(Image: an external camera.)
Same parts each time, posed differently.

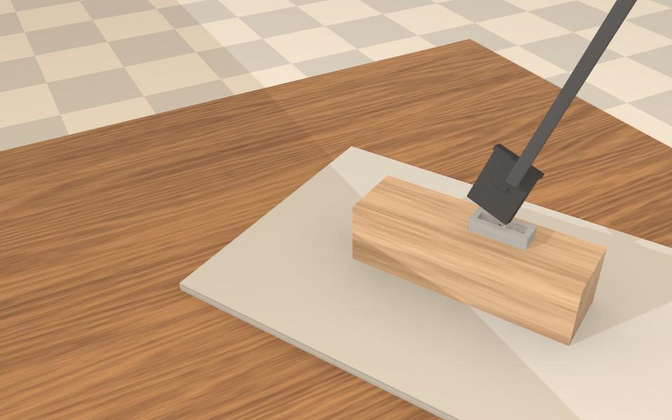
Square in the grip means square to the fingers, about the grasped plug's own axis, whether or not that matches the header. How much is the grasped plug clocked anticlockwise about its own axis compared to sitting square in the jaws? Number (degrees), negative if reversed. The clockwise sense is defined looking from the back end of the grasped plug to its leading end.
-12.6
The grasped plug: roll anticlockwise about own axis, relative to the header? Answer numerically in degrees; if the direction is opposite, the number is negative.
-5.7
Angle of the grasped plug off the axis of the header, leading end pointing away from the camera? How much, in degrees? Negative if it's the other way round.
-10.5
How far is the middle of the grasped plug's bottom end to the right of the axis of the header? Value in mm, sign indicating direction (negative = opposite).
-6.1
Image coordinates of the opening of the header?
(502,222)
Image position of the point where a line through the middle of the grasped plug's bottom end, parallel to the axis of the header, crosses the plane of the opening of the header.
(486,220)

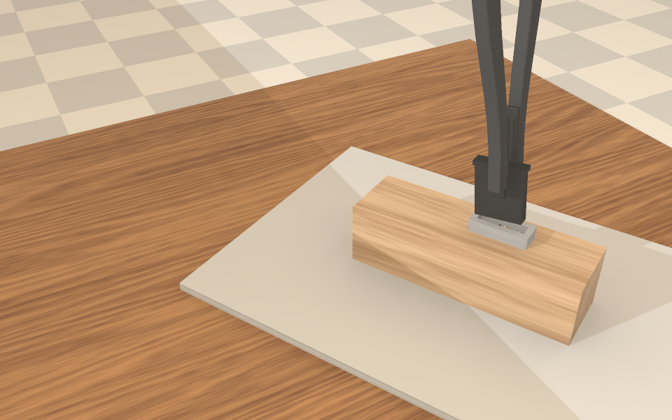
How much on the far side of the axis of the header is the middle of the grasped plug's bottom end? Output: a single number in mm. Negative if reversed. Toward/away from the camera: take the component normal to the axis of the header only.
-1.7
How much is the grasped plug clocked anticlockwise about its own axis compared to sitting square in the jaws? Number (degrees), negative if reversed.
0.0
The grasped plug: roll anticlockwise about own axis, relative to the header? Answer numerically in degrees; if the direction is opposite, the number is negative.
-0.1
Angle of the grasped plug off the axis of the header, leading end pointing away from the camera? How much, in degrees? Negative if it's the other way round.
-2.6
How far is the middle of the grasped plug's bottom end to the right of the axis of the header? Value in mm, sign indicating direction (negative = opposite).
-1.4
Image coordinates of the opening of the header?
(502,222)
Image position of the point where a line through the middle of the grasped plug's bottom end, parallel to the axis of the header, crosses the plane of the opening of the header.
(498,224)

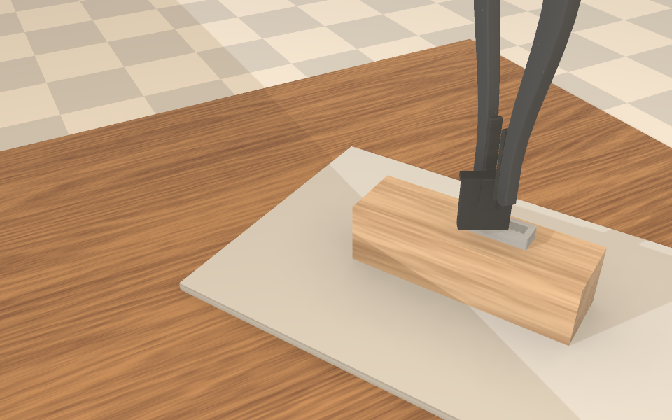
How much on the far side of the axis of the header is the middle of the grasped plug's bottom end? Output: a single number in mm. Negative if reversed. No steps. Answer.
-8.2
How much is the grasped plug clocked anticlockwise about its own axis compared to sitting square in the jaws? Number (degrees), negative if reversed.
-21.5
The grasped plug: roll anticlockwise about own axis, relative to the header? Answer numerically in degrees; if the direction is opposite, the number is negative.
32.0
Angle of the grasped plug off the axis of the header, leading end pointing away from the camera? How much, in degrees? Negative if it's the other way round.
0.0
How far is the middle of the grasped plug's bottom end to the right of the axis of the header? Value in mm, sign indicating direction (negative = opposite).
-7.4
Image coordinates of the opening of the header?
(502,222)
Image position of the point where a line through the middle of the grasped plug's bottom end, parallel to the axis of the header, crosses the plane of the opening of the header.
(481,232)

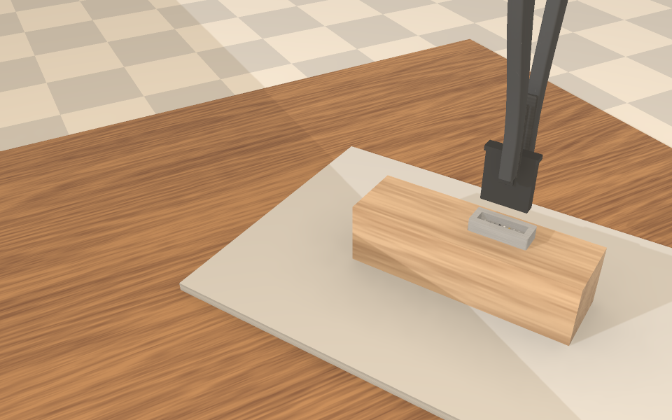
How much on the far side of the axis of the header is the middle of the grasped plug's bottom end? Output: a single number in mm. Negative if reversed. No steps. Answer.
0.0
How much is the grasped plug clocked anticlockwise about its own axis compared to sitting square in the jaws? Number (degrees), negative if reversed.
0.0
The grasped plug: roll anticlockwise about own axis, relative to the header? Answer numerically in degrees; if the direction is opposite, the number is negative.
0.0
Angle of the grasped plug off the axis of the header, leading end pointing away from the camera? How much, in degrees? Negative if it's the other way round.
0.0
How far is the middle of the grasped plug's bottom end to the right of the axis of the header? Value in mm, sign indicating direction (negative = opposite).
0.0
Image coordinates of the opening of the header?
(502,222)
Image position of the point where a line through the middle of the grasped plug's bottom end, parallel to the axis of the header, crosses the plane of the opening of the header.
(502,222)
